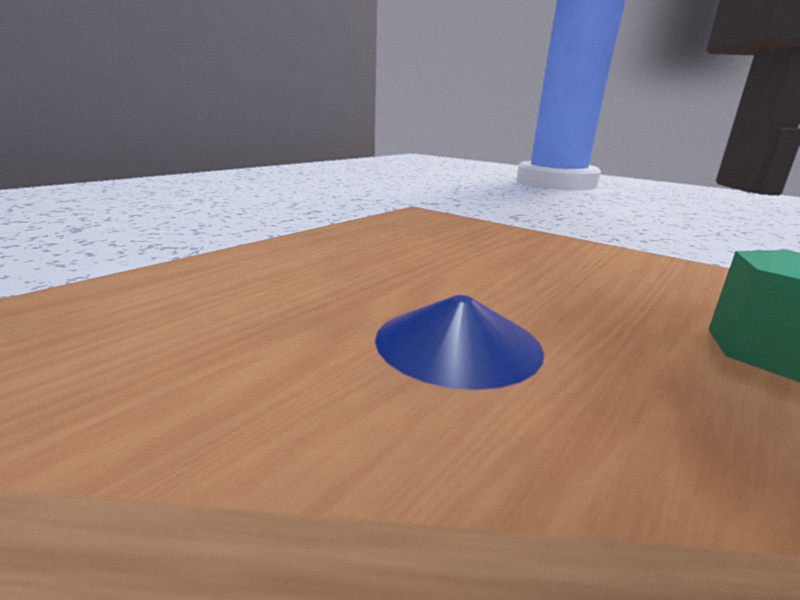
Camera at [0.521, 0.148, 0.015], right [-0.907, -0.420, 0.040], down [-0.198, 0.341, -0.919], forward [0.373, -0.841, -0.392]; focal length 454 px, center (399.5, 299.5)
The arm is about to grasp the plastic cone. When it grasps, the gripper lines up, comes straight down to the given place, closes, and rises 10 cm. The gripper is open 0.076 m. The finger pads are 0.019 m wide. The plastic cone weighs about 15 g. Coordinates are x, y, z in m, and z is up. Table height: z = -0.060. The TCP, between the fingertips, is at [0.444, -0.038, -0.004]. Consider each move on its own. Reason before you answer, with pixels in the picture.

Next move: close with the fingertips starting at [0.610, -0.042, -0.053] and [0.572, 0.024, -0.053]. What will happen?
Open fingertips: [392, 259] and [409, 330]
Their height above the table: 0.007 m
Way in: a finger hits the plastic cone at [442, 315].
Answer: A finger hits the plastic cone on the way in.

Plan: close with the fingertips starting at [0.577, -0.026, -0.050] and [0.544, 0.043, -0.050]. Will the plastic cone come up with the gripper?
Open fingertips: [445, 274] and [476, 371]
Their height above the table: 0.010 m
Way in: clear.
The fingers overlap it by 0.007 m from their tips.
They meet a corner or a slope.
That's too steep for friction to hold.
Answer: No.
